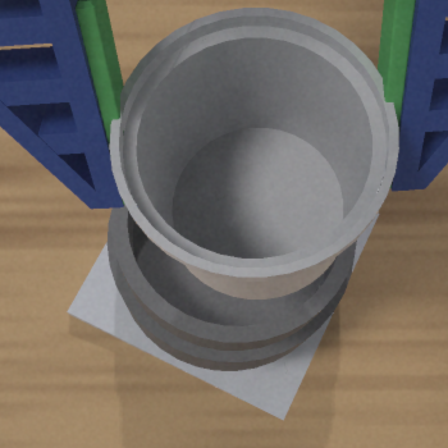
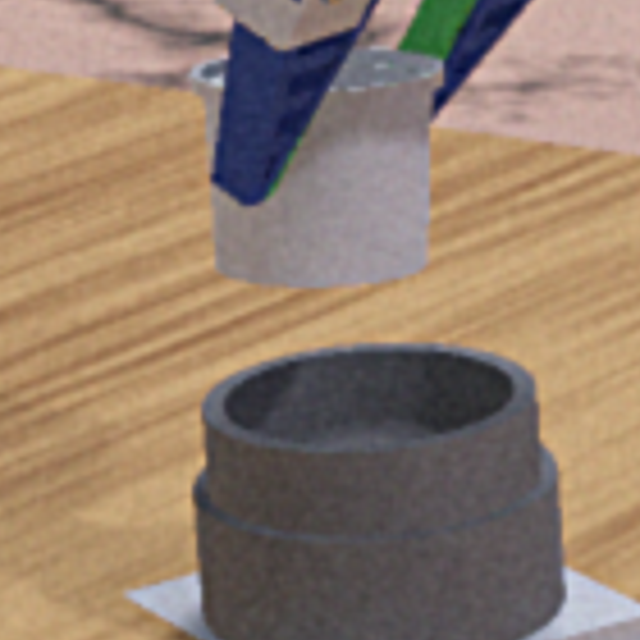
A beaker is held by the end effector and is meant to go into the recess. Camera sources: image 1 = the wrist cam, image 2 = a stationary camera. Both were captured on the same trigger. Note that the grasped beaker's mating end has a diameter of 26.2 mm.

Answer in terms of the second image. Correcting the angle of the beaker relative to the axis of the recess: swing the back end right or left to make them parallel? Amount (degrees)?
Left, 3°

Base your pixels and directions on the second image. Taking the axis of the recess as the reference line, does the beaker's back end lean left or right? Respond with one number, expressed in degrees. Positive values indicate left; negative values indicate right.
-3

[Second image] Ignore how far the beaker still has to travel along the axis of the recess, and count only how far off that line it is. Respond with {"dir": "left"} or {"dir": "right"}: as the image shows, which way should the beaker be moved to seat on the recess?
{"dir": "right"}

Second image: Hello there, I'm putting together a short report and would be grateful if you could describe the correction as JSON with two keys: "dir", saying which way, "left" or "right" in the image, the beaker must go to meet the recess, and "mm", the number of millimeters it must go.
{"dir": "right", "mm": 4.6}

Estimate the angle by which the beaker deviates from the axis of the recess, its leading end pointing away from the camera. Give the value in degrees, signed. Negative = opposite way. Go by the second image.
-5

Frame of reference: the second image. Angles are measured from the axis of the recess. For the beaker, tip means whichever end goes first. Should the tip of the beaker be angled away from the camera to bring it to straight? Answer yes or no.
yes

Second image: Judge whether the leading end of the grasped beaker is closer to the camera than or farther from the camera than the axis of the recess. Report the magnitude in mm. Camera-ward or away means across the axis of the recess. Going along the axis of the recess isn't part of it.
Farther, 0.6 mm
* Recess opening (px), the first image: (236, 219)
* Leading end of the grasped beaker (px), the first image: (257, 209)
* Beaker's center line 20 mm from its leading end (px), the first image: (254, 154)
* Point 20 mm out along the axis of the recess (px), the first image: (244, 175)
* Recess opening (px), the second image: (368, 395)
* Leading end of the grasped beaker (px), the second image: (321, 264)
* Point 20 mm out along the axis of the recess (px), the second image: (357, 245)
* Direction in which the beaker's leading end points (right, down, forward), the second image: [0.06, 0.97, 0.22]
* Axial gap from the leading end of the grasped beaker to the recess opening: 17.7 mm
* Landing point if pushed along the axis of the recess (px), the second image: (331, 396)
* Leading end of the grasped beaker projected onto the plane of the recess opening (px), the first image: (248, 243)
